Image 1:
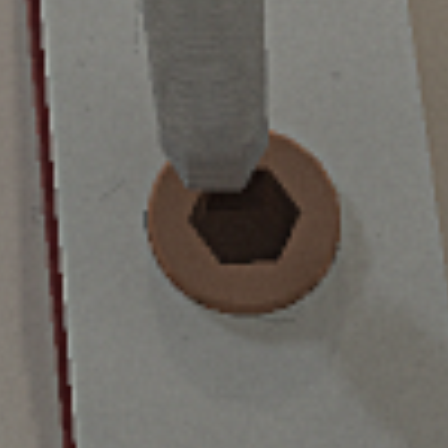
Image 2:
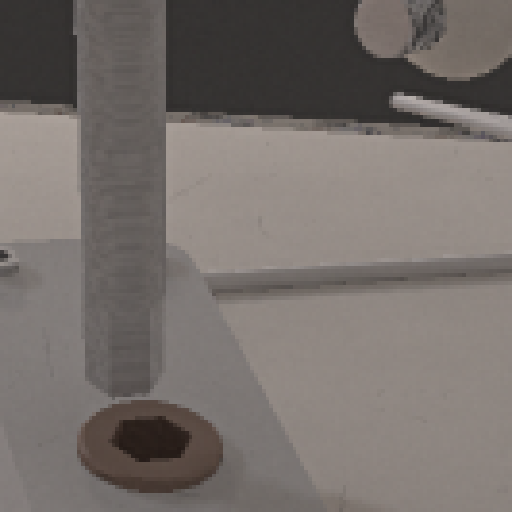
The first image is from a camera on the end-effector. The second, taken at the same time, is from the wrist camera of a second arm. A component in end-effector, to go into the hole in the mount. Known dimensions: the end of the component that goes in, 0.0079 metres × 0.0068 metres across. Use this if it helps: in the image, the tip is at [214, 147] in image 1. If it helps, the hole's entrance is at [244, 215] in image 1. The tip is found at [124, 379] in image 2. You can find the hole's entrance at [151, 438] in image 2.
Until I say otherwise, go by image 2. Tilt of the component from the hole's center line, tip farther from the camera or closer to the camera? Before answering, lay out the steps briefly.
Tip at [124, 379]
30 mm back along its center line: [121, 108]
If it were straight, that would be at [145, 104]
The difference has a component of 4.9 px closer to the camera
At about 4.76 px/mm, that's 4.9 / 4.76 = 1.0 mm
Its back end leans asin(1.0 / 30) = 2° that way, so its tip points farther from the camera
Answer: Farther

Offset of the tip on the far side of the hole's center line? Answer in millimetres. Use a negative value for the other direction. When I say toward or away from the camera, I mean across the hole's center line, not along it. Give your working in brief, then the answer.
Image 2: tip at [124, 379], hole at [151, 438]
Image 1: tip at [214, 147], hole at [244, 215]
Let g be the gap along the axis, d the offset away from image 2's camera, and s the offset to the right in image 2
s ≈ -3.1 mm
In image 2 it looks 5.7 mm out along the axis: 0.82 g + 0.57 d + 0.01 s = 5.7
In image 1 it looks 4.5 mm out along the axis: 0.33 g + 0.94 d - 0.02 s = 4.5
Solving: g = 4.9 mm, d = 3.0 mm
Answer: 3.0

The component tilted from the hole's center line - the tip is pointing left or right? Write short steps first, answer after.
Tip at [124, 379]
30 mm back along its center line: [121, 108]
If it were straight, that would be at [145, 104]
The difference has a component of 23.5 px left
At about 11.06 px/mm, that's 23.5 / 11.06 = 2.1 mm
Its back end leans asin(2.1 / 30) = 4° that way, so its tip points right
Answer: Right

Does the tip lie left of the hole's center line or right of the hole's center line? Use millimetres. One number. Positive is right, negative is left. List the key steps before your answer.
Tip at [124, 379], hole at [151, 438]
Gap along the axis ≈ 4.9 mm
Pushed straight in, it lands at [121, 419]
Its miss has a component of 31.1 px left
Scale that way ≈ 10.07 px/mm
Offset = 31.1 / 10.07 = 3.1 mm
Answer: -3.1

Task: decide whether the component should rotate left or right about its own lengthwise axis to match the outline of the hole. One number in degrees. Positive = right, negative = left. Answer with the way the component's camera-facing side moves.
4

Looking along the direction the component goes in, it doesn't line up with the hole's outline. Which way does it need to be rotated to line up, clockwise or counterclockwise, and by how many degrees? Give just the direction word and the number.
counterclockwise 4

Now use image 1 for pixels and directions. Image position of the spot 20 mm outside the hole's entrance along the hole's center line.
[261, 119]

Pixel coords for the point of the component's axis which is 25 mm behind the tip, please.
[204, 22]

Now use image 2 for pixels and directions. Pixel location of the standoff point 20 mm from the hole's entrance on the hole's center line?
[166, 264]

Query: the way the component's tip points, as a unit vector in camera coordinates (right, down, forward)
[-0.06, 0.83, 0.56]

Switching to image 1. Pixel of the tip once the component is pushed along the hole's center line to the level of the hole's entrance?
[211, 170]

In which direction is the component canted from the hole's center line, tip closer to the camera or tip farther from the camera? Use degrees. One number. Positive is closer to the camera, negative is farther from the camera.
-2
